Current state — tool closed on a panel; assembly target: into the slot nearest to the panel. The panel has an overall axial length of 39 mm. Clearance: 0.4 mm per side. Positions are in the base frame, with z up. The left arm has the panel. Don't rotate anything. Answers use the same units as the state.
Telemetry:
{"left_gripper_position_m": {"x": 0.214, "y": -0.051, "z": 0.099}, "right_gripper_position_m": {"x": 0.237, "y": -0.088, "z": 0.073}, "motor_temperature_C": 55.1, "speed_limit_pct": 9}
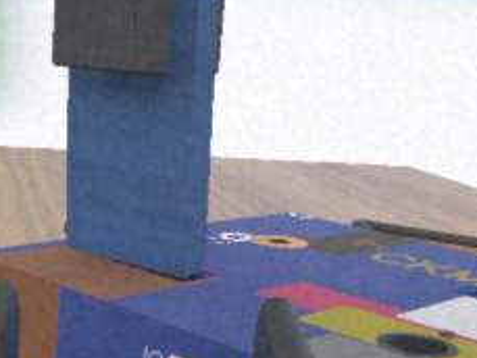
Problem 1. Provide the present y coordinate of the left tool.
-0.051
